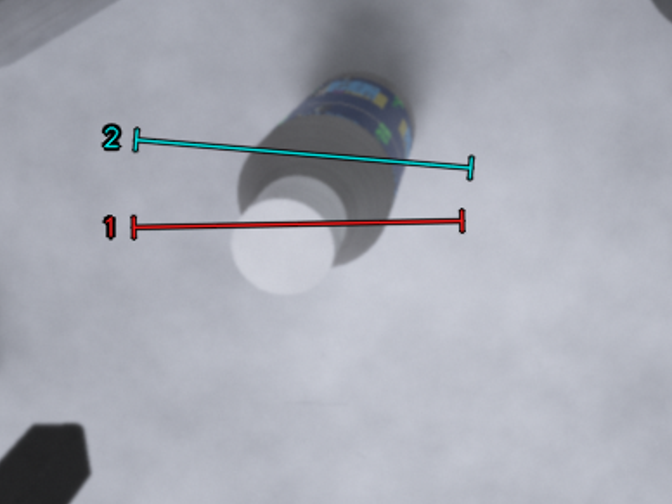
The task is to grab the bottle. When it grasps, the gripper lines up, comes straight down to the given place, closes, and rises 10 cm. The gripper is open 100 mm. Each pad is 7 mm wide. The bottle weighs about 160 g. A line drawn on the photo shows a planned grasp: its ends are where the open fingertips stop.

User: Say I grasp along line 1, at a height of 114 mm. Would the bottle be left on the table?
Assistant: No
